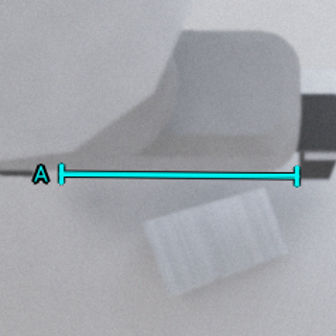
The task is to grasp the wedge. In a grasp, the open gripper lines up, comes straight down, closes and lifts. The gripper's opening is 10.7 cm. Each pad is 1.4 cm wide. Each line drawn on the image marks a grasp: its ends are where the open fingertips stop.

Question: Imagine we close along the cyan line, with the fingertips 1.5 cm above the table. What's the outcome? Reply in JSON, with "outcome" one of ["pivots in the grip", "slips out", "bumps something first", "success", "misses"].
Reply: {"outcome": "misses"}
